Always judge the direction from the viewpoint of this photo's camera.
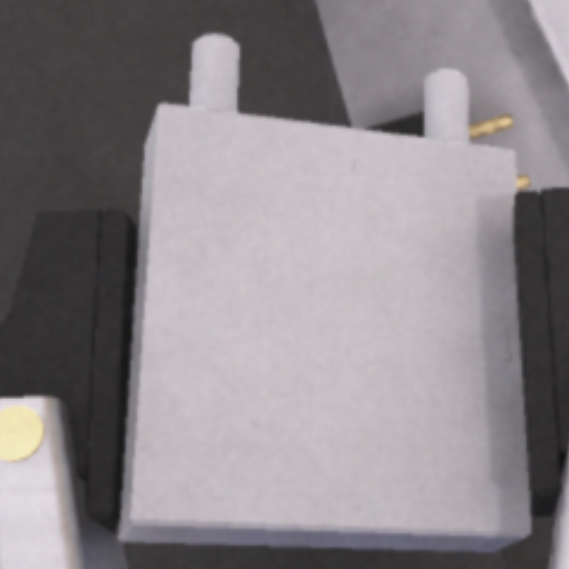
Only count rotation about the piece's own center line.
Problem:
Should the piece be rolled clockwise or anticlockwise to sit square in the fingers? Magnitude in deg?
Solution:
anticlockwise, 20°

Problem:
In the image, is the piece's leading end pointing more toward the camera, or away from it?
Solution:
away

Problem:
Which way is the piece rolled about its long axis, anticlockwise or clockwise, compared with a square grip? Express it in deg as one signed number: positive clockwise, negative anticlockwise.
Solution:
20
